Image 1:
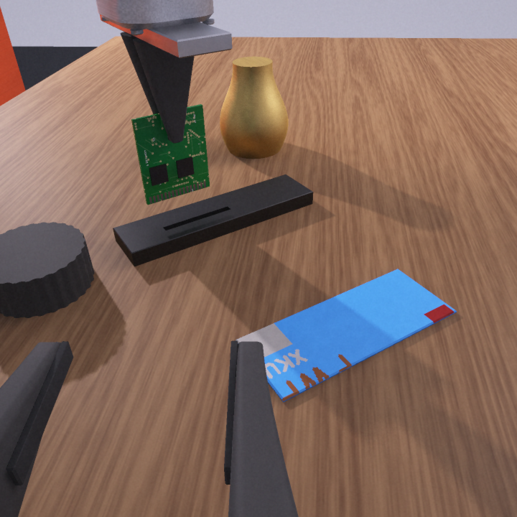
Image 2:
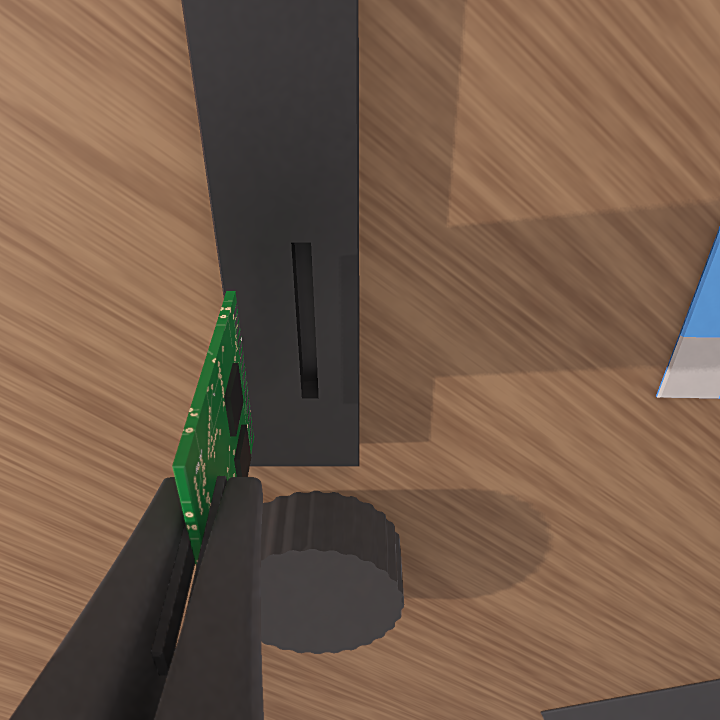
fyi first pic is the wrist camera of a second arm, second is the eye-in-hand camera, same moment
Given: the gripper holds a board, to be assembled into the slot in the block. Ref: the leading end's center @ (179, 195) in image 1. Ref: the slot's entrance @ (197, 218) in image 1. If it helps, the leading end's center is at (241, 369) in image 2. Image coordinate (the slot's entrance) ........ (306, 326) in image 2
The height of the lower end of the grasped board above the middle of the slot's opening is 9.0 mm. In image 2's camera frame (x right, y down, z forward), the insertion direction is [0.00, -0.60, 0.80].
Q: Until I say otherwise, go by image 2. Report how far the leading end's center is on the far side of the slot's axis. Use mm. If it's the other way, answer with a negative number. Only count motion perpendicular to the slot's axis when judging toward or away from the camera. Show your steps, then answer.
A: Image 2: leading end at (241, 369), slot at (306, 326)
Image 1: leading end at (179, 195), slot at (197, 218)
Let g be the gap along the axis, d the offset away from image 2's camera, and s the offset to the right in image 2
s ≈ -10.9 mm
In image 2 it looks 9.5 mm out along the axis: 0.55 g + 0.83 d + 0.06 s = 9.5
In image 1 it looks 12.6 mm out along the axis: 0.86 g - 0.1 d - 0.5 s = 12.6
Solving: g = 9.0 mm, d = 6.2 mm
Answer: +6.2
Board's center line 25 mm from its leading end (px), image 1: (172, 149)
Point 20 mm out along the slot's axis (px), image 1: (193, 182)
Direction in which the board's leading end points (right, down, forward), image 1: [0.02, 0.81, 0.59]
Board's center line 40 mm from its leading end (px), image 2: (202, 537)
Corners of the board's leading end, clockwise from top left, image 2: (226, 290), (235, 290), (254, 436), (246, 436)
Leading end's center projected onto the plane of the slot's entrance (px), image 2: (247, 342)
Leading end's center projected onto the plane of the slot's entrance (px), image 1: (181, 210)
